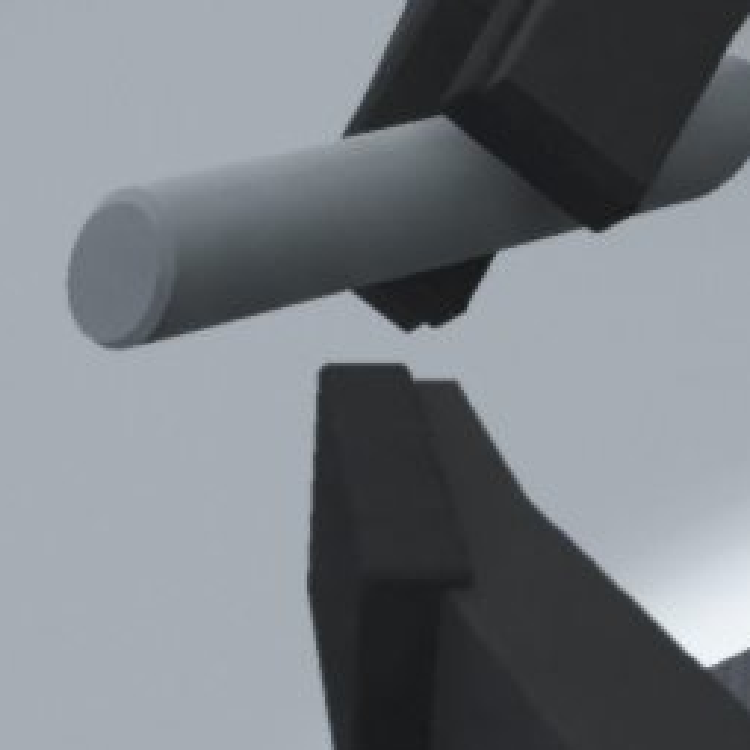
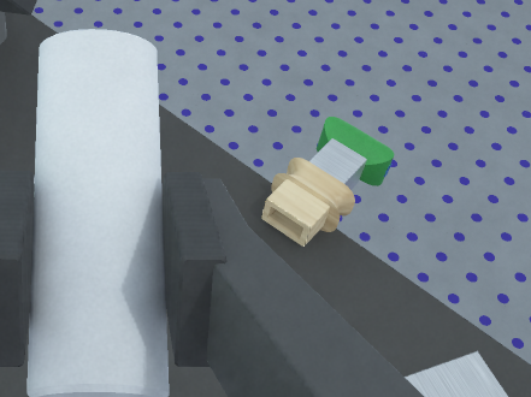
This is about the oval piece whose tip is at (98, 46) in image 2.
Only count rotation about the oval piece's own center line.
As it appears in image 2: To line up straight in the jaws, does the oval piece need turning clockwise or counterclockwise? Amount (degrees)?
3° counterclockwise
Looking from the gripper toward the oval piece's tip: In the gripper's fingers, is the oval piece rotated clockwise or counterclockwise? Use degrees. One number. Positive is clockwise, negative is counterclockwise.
3
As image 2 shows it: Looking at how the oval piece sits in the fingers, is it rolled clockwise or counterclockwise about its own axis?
clockwise
